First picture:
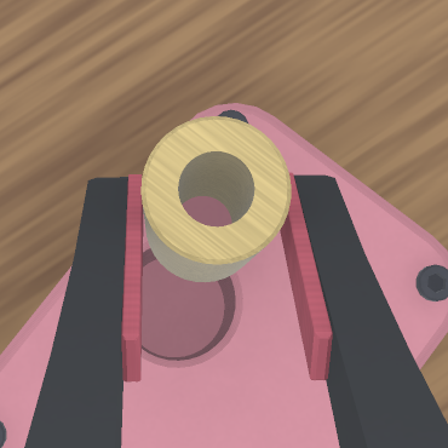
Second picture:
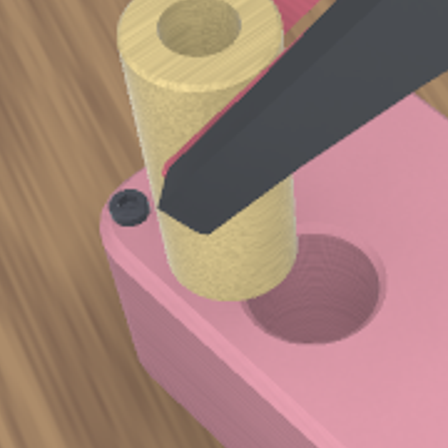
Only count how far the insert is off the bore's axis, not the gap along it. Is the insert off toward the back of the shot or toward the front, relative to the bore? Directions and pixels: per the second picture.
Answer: Toward the back

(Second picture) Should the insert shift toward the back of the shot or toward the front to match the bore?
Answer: Toward the front

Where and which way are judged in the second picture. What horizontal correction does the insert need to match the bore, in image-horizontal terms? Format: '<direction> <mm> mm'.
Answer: right 8.9 mm
